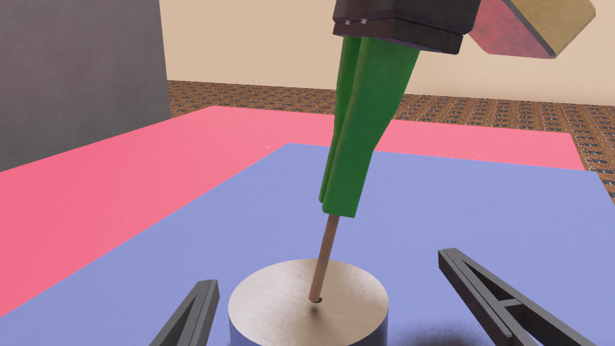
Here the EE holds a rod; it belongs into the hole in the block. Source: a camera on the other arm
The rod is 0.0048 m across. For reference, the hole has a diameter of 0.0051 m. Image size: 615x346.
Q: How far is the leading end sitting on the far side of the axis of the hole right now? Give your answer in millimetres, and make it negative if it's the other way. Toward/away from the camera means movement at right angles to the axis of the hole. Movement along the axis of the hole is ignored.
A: -3

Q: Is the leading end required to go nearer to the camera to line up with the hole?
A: No

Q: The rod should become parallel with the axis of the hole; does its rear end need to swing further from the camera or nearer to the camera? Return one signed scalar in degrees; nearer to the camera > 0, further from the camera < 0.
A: +4

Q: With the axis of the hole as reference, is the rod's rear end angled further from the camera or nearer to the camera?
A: Further

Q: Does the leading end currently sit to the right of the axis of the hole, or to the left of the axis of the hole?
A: Left

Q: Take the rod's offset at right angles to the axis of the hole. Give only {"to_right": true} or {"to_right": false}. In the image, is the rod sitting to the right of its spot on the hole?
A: {"to_right": false}

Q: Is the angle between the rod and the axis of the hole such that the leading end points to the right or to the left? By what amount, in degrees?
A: 14 degrees left

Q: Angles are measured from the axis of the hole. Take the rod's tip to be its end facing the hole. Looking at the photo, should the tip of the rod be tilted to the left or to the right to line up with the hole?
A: To the right.

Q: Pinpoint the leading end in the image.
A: (313, 299)

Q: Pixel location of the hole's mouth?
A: (316, 299)

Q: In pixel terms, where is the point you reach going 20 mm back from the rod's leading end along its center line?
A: (323, 259)

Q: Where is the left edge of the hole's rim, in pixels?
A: (310, 299)

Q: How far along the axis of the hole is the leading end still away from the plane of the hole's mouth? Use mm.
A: 2 mm

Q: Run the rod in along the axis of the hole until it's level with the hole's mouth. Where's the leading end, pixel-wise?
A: (313, 304)
